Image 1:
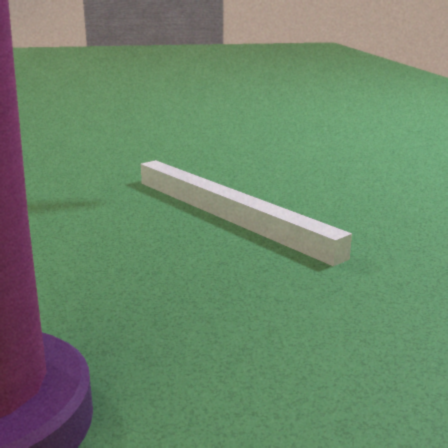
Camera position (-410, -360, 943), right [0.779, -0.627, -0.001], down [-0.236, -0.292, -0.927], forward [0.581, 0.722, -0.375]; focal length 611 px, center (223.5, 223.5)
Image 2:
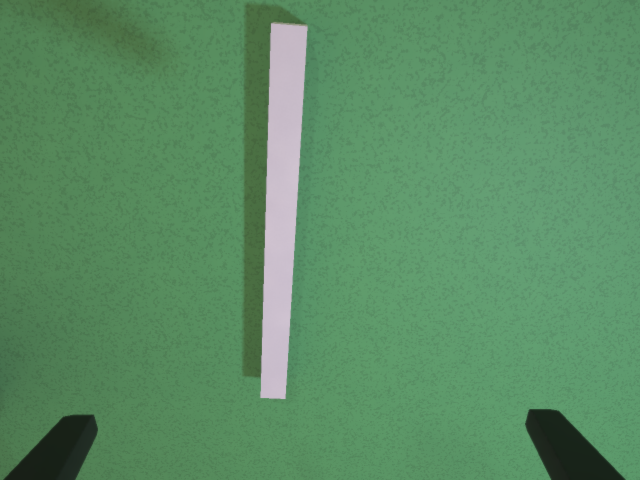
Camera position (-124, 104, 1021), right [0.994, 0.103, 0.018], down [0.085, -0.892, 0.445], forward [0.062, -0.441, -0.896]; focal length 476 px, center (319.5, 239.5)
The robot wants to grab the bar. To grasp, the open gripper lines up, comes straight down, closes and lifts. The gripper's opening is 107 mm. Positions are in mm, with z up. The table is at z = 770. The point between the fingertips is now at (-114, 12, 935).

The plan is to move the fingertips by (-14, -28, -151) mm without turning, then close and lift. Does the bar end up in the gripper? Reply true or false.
true

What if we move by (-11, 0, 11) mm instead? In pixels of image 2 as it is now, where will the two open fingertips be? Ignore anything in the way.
(27, 456) and (501, 449)

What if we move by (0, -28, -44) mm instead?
(155, 382) and (455, 379)
